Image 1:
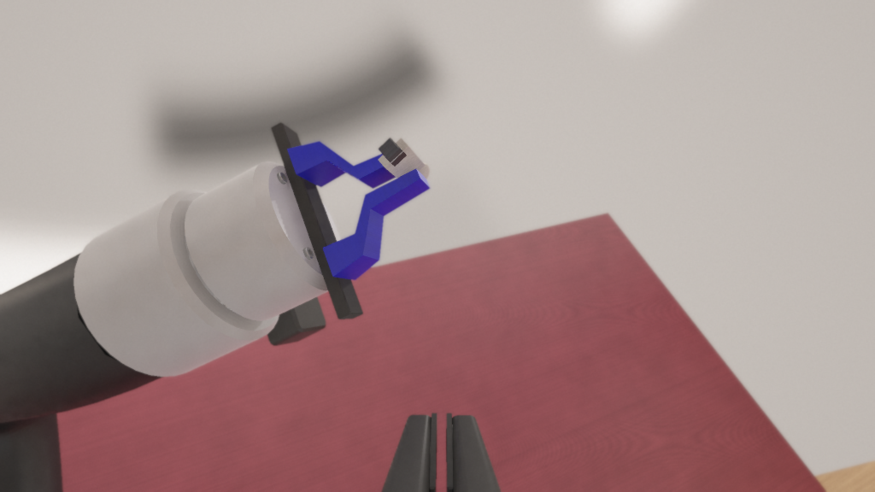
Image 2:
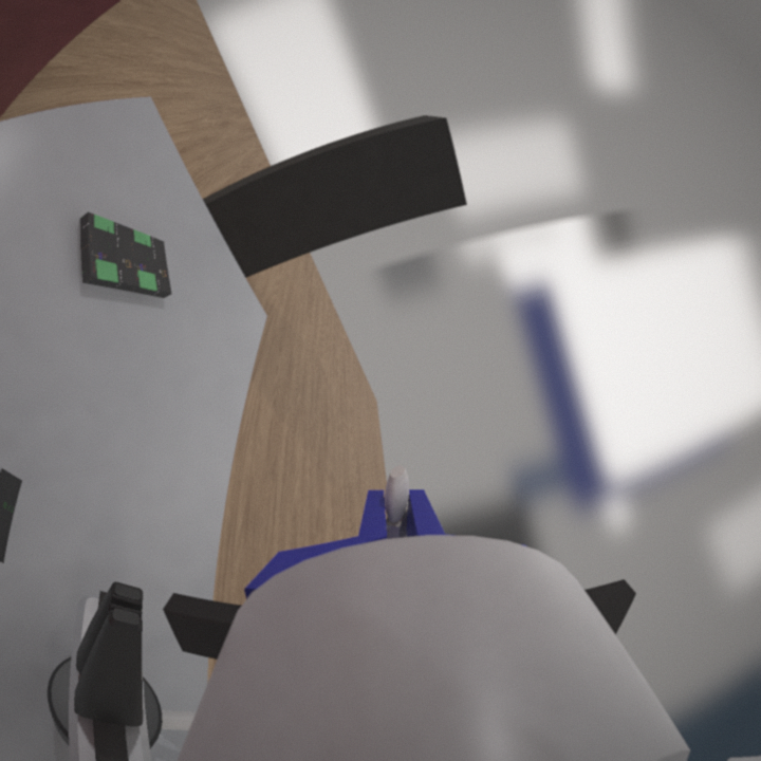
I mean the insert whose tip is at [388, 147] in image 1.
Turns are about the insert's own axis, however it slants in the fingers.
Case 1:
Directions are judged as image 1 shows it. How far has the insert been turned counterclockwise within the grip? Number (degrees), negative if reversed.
17.5

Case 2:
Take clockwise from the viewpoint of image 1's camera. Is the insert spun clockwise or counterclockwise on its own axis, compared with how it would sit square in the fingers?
Counterclockwise

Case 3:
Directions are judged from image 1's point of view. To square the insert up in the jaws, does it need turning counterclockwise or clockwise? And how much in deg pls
17.5° clockwise

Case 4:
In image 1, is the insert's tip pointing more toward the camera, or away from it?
Toward

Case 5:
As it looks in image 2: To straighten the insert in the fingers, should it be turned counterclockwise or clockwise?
Counterclockwise

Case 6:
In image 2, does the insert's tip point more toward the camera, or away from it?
Away
